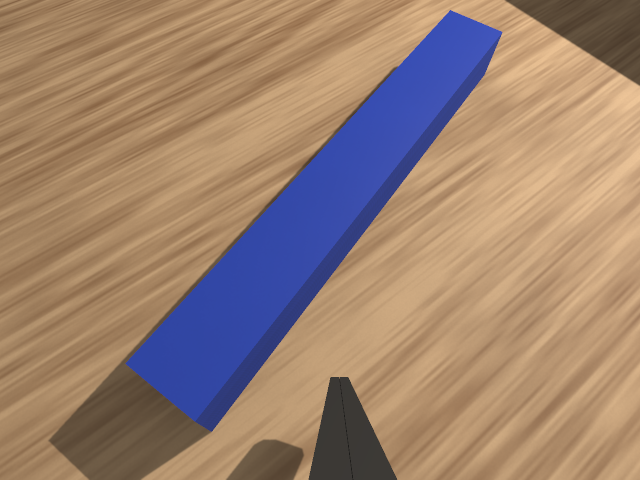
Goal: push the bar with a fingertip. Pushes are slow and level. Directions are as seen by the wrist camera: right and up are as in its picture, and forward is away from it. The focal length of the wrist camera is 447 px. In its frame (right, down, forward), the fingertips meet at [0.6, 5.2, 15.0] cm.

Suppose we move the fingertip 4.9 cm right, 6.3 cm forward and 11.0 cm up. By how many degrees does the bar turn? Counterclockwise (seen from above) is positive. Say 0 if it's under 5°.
0
